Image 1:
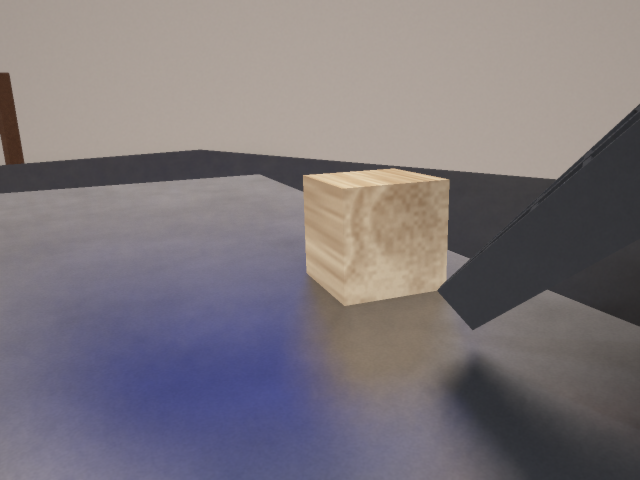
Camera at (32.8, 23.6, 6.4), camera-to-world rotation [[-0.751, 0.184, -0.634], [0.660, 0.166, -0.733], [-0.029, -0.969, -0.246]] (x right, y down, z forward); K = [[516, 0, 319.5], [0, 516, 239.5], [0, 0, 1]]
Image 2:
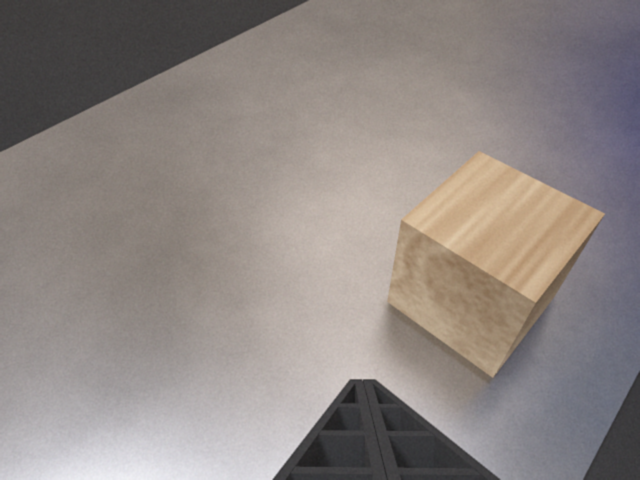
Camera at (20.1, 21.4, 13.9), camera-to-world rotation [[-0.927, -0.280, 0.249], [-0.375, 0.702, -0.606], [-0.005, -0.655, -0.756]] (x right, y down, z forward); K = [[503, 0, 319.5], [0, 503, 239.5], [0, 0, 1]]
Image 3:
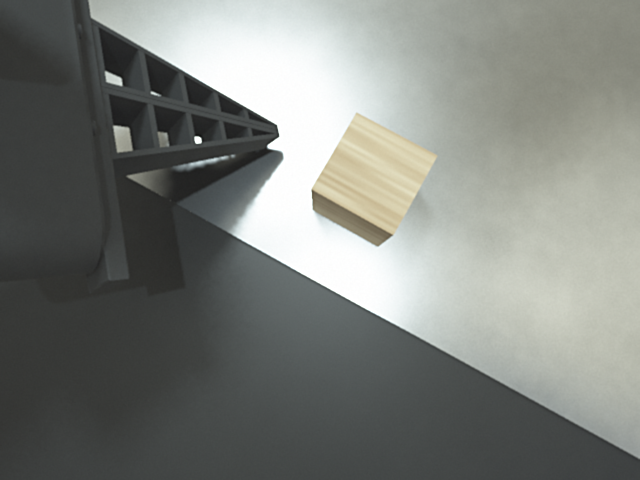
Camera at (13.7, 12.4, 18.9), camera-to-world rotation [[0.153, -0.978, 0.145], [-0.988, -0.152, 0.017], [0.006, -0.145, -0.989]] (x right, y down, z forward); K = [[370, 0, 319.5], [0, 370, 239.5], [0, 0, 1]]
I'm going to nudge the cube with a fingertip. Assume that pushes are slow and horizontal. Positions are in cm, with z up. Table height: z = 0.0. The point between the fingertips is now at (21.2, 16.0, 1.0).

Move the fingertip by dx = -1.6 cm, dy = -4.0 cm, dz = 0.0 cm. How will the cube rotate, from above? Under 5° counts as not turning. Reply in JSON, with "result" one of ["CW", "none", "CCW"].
{"result": "none"}
